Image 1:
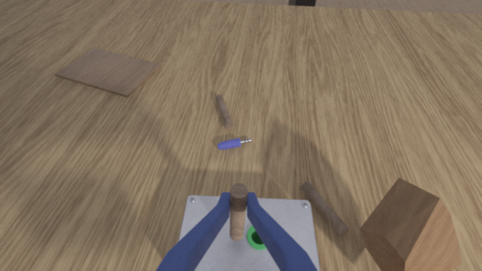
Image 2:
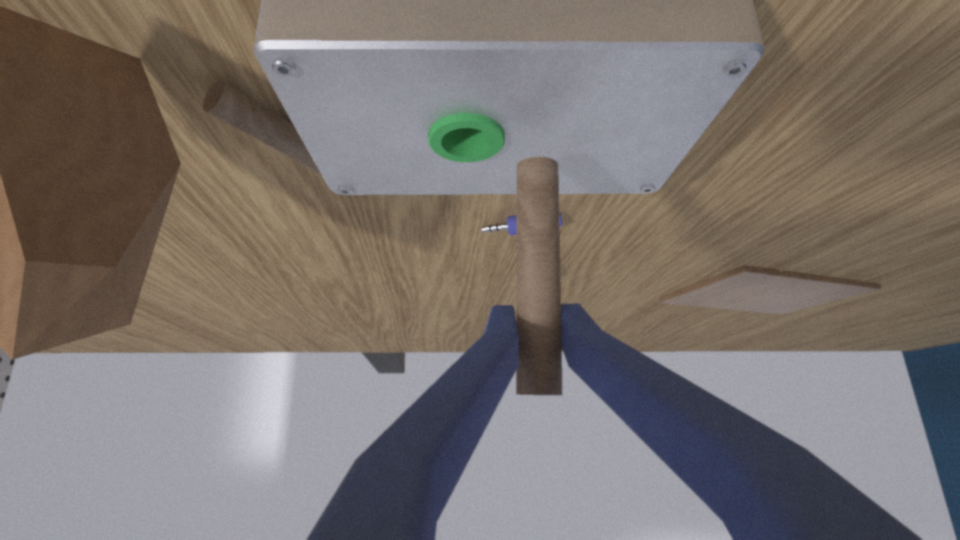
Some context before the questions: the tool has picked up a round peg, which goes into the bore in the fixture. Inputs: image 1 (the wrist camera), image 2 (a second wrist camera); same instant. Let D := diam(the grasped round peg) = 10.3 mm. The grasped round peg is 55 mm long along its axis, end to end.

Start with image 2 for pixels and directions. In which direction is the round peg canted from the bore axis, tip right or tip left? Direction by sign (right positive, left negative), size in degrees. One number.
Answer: 2
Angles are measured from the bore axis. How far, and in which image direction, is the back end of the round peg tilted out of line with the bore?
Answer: 2° to the left
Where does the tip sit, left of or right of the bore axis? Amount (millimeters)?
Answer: Right, 17.6 mm
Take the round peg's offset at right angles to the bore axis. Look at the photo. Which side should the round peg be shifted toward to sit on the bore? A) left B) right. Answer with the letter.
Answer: A
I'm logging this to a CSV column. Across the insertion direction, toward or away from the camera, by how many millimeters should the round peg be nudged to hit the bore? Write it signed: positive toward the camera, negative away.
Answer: -1.2
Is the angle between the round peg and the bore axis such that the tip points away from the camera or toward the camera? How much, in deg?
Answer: Toward, 5°
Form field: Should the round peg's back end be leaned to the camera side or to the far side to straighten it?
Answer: The back end should be leaned 5° to the camera side.
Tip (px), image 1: [236, 234]
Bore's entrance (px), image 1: [259, 235]
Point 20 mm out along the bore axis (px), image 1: [261, 225]
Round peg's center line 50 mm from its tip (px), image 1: [238, 195]
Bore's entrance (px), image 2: [466, 143]
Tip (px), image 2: [537, 165]
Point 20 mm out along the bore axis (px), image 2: [467, 214]
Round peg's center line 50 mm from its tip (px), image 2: [539, 372]
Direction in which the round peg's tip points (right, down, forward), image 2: [0.02, -0.97, 0.23]
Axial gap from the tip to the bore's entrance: 8.3 mm
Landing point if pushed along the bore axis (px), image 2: [535, 137]
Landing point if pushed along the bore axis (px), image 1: [236, 237]
